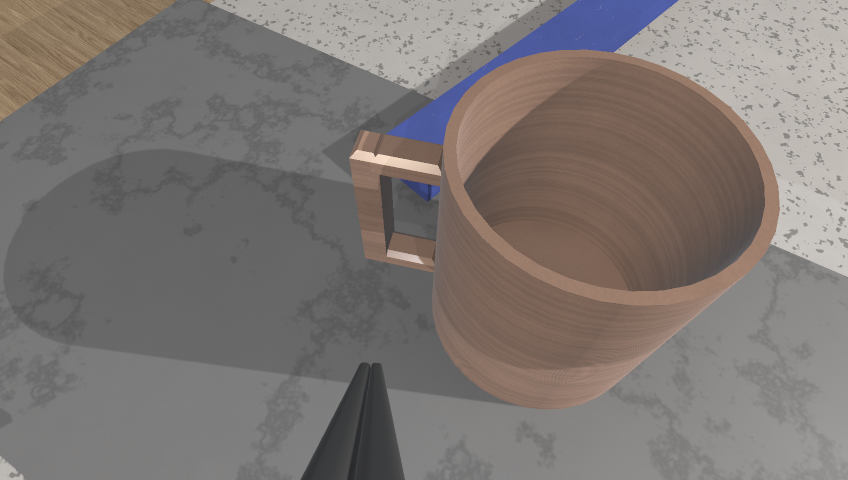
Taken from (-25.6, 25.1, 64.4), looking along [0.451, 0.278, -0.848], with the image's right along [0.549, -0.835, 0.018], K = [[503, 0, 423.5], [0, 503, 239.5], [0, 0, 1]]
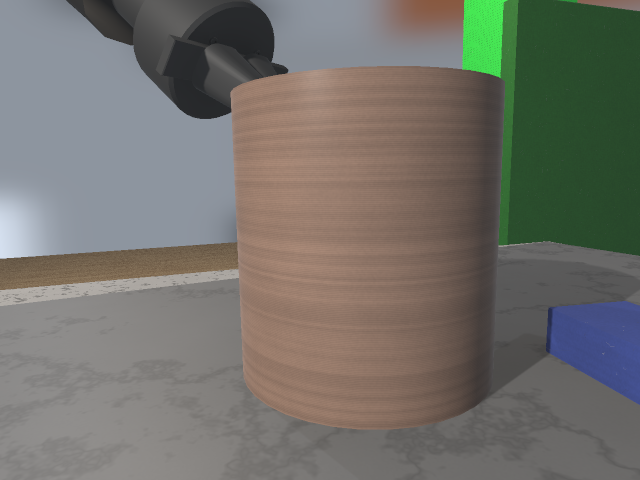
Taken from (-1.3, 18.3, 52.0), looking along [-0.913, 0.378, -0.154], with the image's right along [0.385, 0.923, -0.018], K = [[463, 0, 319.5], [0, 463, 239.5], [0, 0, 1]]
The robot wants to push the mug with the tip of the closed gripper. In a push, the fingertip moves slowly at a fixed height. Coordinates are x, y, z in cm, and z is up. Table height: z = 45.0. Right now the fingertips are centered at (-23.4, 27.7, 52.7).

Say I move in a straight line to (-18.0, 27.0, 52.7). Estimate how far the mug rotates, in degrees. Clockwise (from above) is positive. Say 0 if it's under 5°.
0

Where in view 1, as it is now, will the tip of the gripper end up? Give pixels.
(509, 237)
